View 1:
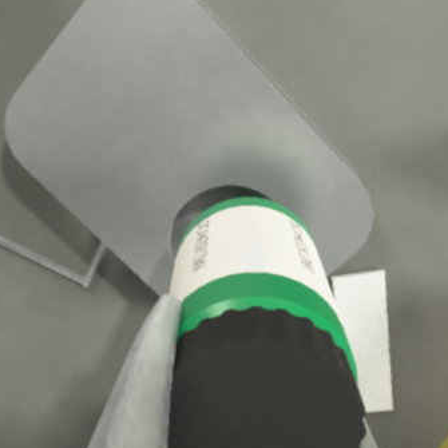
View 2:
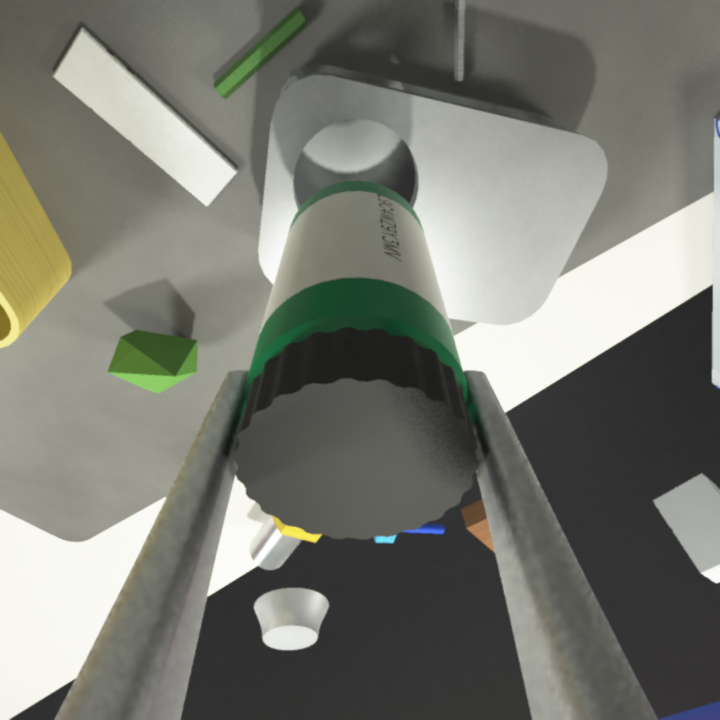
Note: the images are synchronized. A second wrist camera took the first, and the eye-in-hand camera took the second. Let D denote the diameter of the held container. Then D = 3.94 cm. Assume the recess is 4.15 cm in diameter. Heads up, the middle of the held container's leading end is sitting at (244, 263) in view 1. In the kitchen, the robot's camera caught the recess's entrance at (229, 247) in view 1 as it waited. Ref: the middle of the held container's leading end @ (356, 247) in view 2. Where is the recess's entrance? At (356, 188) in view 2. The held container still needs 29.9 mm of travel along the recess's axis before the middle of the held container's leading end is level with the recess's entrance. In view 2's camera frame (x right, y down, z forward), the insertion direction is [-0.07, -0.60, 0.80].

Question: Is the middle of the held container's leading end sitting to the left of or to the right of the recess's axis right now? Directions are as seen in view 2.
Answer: Left
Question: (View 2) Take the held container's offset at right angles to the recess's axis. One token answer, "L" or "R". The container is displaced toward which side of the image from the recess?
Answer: L
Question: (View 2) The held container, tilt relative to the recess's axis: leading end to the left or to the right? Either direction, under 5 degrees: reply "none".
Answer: none
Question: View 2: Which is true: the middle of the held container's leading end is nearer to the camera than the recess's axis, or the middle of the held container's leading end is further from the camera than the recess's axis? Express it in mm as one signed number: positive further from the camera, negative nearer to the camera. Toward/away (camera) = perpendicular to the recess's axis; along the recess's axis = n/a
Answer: +7.2
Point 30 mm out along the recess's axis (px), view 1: (223, 280)
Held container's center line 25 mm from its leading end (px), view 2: (356, 290)
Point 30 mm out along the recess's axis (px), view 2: (363, 222)
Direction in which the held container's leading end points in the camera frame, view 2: [0.00, -0.61, 0.79]
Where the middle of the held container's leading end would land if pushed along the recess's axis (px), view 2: (350, 211)
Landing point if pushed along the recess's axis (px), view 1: (247, 232)
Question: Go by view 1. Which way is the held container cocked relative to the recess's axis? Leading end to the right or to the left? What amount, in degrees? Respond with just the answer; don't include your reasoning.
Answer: 4 degrees left
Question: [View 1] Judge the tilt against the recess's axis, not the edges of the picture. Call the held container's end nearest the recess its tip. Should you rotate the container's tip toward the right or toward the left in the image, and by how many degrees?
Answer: Toward the right, 4°
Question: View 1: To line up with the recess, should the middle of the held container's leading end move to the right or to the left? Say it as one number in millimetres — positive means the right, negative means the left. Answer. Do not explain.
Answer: -5.3
